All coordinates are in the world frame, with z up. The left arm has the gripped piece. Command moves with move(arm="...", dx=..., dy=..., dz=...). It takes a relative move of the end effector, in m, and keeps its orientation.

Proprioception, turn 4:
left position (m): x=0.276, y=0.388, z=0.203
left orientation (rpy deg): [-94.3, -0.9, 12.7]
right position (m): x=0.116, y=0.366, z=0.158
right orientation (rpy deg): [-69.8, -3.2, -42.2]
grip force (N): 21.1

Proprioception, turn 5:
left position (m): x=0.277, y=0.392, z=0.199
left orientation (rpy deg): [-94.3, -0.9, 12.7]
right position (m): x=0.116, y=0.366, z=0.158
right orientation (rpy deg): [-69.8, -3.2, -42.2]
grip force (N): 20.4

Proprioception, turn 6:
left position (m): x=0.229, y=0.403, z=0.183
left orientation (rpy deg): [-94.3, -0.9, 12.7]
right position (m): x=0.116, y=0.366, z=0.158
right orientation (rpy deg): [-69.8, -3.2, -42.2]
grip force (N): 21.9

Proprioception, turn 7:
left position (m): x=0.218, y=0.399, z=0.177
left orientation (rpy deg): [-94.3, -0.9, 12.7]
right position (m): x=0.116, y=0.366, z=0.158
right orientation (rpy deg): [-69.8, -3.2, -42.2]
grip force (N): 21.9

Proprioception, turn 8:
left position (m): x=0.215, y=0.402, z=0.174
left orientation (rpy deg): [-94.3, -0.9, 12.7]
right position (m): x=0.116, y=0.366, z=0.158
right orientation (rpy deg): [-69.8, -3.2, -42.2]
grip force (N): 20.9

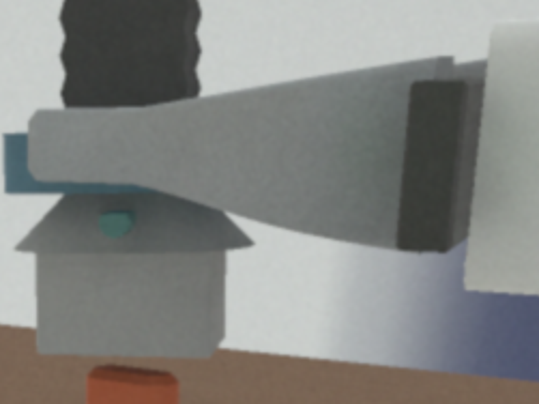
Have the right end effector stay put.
move(arm="right", dx=0.000, dy=0.000, dz=0.000)
